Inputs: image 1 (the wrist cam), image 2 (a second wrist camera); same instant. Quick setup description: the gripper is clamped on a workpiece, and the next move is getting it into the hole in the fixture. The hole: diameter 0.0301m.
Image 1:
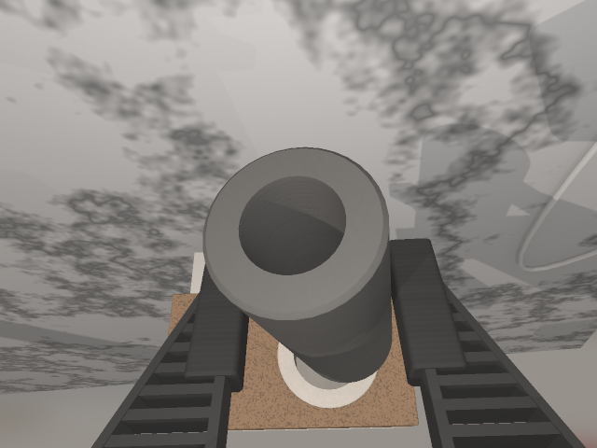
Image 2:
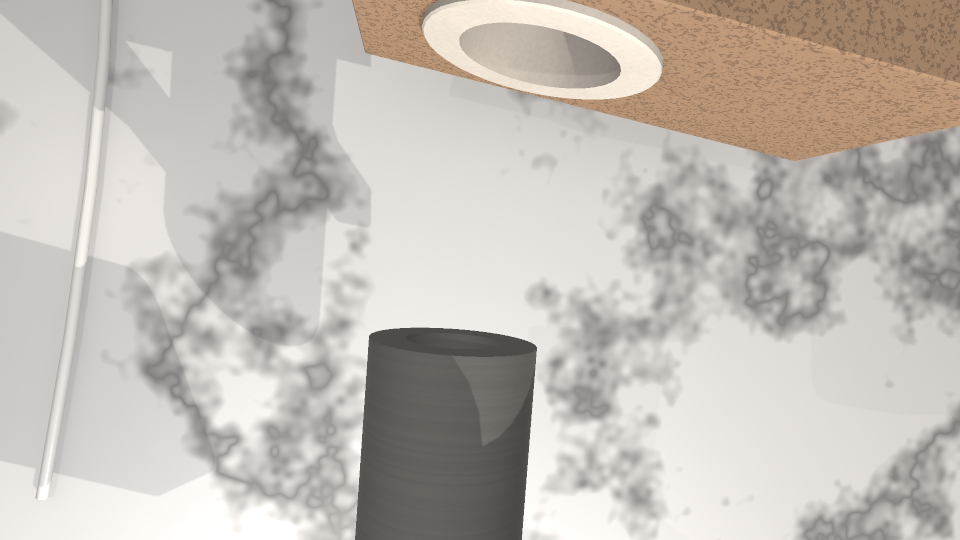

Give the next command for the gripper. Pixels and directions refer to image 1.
Swing the workpiece's back end 8 deg right, pivoting on its tip. Move the workpiece 0.0049 m left and 0.0034 m toward the top of the picture. Then push it straight in.
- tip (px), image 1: [344, 332]
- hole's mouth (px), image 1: [328, 352]
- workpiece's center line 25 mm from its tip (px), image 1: [334, 312]
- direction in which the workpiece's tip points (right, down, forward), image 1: [0.19, 0.45, 0.87]
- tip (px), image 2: [453, 340]
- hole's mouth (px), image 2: [538, 59]
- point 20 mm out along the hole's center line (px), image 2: [515, 166]
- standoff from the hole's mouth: 0.0534 m
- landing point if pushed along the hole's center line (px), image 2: [516, 46]
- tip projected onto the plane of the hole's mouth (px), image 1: [339, 360]
